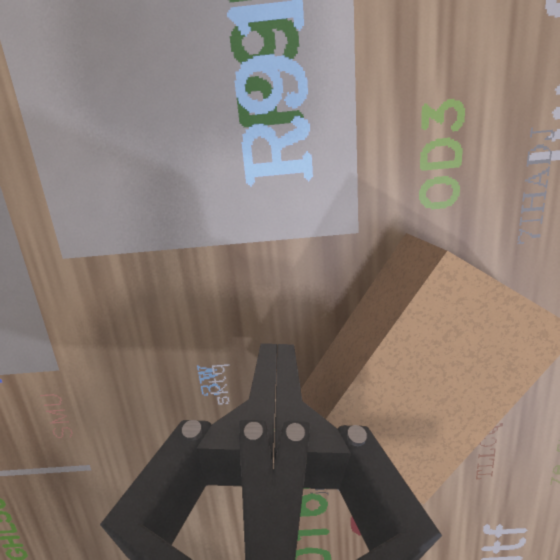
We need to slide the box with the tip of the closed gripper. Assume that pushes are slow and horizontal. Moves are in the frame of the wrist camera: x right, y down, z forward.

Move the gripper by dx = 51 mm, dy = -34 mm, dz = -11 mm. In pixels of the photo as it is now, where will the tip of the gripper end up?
(439, 265)

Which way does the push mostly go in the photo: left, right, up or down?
right

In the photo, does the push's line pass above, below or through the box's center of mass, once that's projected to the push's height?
Above it

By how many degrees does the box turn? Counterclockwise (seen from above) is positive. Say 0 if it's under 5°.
-15

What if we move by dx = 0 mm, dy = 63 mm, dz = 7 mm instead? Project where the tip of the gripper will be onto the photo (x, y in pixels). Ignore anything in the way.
(276, 532)

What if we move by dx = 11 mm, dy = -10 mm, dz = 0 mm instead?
(308, 334)

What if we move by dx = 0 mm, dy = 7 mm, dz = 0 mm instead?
(277, 384)
